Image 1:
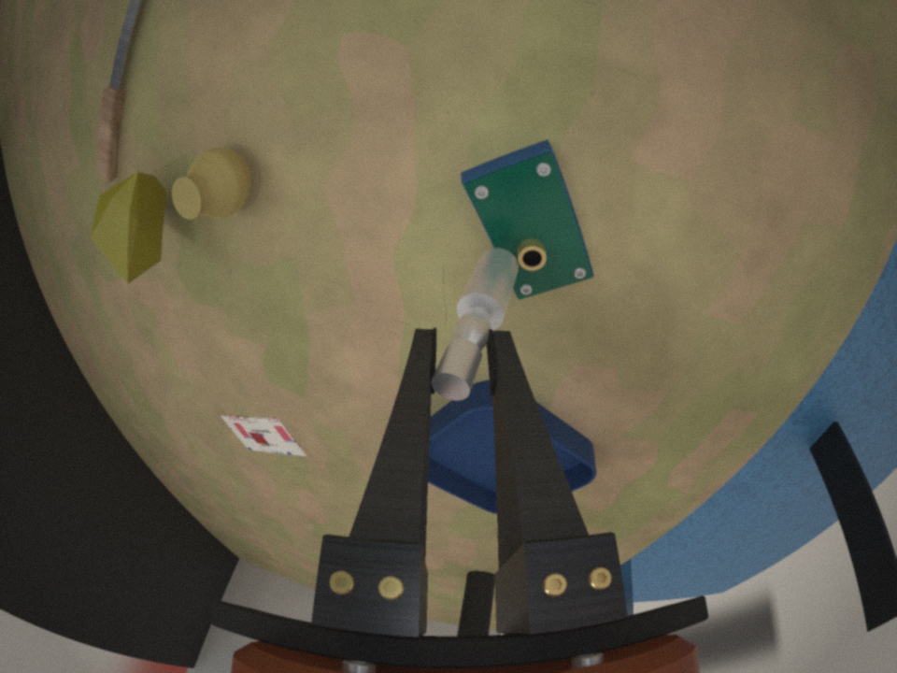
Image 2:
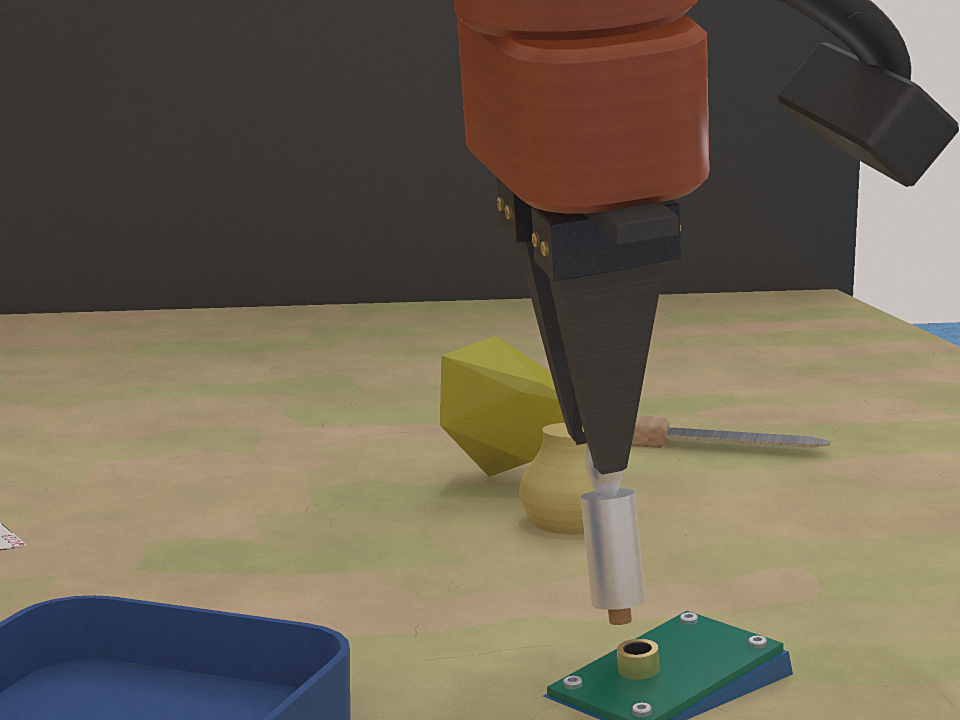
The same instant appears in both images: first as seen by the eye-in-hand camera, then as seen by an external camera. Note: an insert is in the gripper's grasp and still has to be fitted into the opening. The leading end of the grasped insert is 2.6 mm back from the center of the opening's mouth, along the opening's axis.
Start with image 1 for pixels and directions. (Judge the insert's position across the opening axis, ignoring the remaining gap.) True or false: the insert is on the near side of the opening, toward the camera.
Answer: True
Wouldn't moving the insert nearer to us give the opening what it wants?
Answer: No
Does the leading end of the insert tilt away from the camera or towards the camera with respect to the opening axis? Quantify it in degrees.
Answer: Away, 4°
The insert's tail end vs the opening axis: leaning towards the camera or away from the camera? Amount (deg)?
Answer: Towards, 4°
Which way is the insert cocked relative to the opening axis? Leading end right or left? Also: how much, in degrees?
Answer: Right, 10°
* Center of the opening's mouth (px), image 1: [532, 258]
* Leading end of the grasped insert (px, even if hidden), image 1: [501, 258]
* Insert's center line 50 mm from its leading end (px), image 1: [472, 332]
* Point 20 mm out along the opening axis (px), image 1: [535, 284]
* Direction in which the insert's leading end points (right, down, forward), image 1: [0.30, -0.64, 0.71]
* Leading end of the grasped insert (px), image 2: [620, 622]
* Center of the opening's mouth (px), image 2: [637, 648]
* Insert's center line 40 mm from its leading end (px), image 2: [607, 493]
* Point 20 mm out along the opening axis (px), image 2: [633, 586]
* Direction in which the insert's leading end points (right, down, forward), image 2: [0.11, 0.99, 0.11]
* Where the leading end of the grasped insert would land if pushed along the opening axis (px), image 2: [621, 629]
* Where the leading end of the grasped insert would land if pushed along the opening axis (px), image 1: [501, 255]
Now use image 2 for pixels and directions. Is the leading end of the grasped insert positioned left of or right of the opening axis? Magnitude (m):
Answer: Left, 0.0046 m
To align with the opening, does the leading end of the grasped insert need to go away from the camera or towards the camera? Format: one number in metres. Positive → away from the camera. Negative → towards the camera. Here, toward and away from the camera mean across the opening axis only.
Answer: -0.0128
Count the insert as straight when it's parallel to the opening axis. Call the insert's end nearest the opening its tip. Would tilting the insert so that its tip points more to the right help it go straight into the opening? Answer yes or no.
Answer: no
